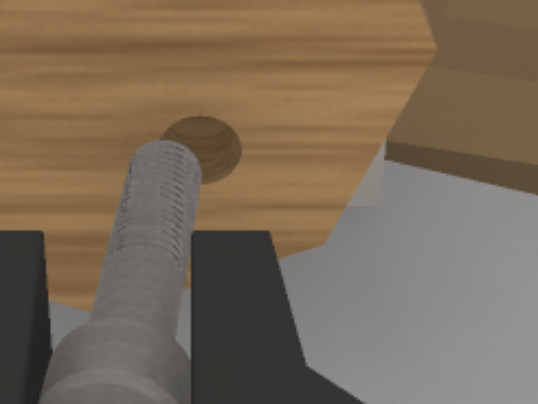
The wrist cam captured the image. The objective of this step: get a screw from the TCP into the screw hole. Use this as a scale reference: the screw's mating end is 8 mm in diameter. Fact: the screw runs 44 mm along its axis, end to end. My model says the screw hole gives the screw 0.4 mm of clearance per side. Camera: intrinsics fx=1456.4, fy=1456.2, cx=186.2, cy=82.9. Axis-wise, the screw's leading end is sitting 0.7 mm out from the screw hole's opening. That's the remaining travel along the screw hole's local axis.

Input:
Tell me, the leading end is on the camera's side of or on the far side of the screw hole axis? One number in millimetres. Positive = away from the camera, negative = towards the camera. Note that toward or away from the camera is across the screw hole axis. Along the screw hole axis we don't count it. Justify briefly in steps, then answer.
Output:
Leading end at (165, 171), screw hole at (199, 150)
Gap along the axis ≈ 0.7 mm
Pushed straight in, it lands at (165, 167)
Its miss has a component of 17.2 px away from the camera
Scale that way ≈ 7.82 px/mm
Offset = 17.2 / 7.82 = 2.2 mm
=> 2.2

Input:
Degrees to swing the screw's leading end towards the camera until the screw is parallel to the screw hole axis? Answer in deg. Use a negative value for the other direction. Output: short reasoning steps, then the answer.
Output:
If it were straight, the screw would be seen about 35° from end-on
It's seen about 29° from end-on
Its tail end leans 35 - 29 = 6° towards the camera, so its leading end points away from the camera
=> 6

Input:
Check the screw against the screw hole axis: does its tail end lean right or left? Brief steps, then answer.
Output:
Leading end at (165, 171)
30 mm back along its center line: (131, 335)
If it were straight, that would be at (161, 366)
The difference has a component of 29.6 px left
At about 11.41 px/mm, that's 29.6 / 11.41 = 2.6 mm
Its tail end leans asin(2.6 / 30) = 5° that way, so its leading end points right
=> left

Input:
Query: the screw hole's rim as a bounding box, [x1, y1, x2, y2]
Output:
[158, 116, 241, 184]

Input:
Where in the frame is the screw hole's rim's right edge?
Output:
(241, 150)

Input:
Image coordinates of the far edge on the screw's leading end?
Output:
(165, 202)

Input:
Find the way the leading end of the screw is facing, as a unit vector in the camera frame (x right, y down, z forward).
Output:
[0.09, -0.42, 0.90]

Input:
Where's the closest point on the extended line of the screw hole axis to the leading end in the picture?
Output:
(200, 154)
